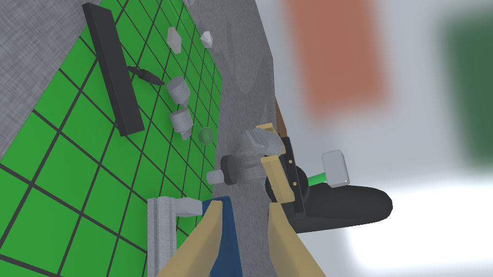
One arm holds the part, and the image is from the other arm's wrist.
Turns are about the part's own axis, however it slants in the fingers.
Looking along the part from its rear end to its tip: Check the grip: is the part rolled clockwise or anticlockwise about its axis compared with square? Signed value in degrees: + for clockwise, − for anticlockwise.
26.2
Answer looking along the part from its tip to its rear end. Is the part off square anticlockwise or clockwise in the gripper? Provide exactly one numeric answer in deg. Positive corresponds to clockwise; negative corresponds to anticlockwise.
-26.2
